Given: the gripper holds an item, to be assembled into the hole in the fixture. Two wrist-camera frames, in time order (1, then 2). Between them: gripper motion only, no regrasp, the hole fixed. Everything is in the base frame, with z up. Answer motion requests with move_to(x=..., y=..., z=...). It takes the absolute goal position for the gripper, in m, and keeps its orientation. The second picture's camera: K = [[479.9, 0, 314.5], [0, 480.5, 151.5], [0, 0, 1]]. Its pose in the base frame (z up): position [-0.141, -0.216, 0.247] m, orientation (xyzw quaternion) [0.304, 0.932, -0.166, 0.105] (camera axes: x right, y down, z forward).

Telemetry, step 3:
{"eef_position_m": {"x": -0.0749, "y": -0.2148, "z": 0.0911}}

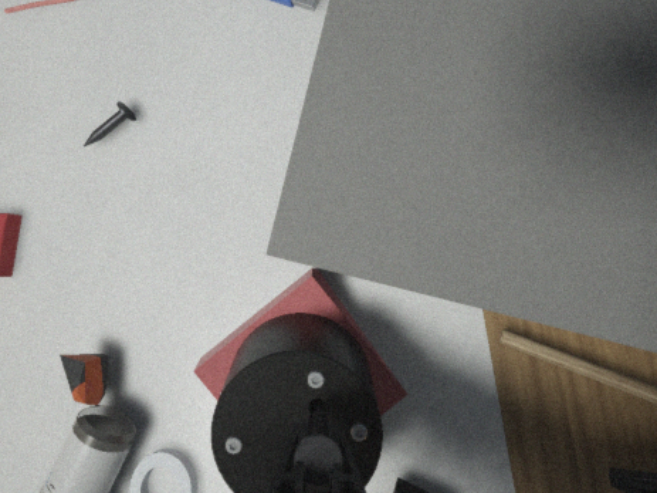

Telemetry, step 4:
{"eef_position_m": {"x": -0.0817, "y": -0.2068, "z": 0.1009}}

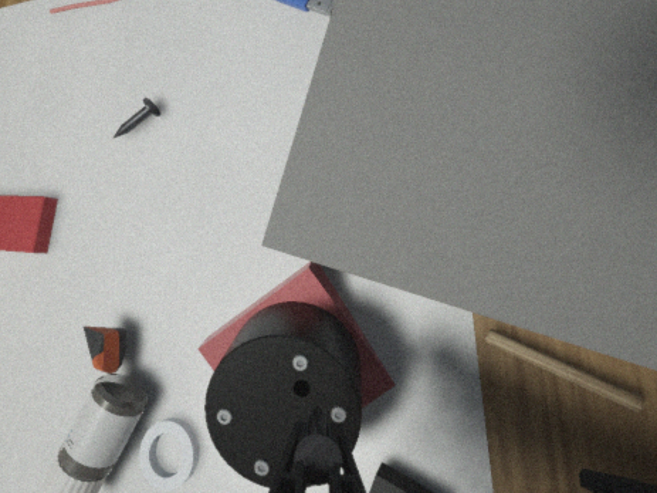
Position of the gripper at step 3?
{"x": -0.0749, "y": -0.2148, "z": 0.0911}
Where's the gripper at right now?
{"x": -0.0817, "y": -0.2068, "z": 0.1009}
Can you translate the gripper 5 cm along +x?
move_to(x=-0.0317, y=-0.2068, z=0.1009)
